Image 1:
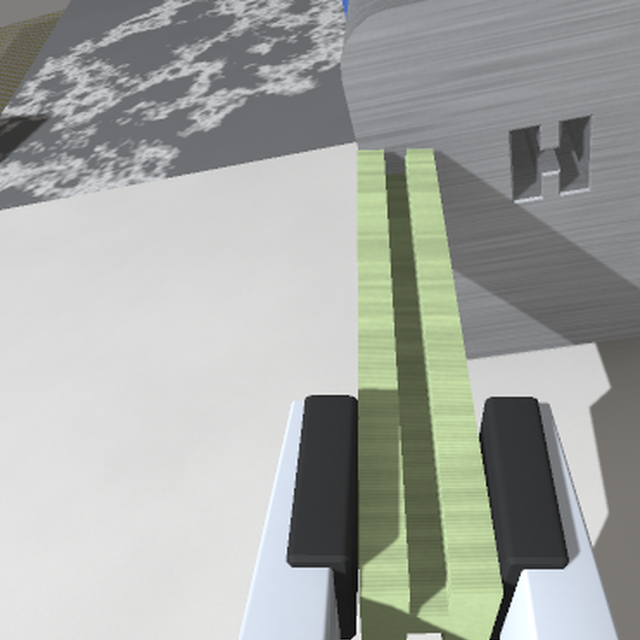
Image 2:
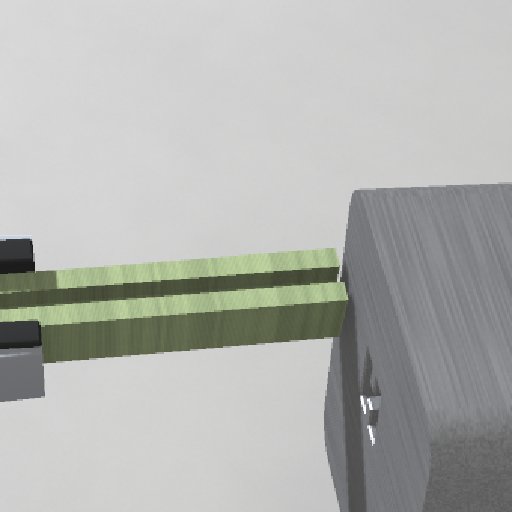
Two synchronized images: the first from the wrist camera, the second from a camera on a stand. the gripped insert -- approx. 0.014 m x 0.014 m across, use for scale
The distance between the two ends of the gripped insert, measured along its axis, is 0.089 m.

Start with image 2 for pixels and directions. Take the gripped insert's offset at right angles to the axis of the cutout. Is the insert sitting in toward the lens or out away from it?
out
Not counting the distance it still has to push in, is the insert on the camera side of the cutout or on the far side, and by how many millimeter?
On the far side, 19.8 mm.
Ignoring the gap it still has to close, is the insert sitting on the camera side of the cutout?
No
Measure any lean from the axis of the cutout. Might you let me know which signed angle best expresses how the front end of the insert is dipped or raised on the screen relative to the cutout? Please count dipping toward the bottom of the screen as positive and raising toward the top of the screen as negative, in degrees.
-2°
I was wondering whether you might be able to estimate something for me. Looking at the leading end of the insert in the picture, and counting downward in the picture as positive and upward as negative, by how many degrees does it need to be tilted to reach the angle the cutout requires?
+2°
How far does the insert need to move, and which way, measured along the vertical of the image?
22.5 mm toward the bottom
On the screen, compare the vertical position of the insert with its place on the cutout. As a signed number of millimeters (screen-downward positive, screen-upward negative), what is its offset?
-22.5 mm
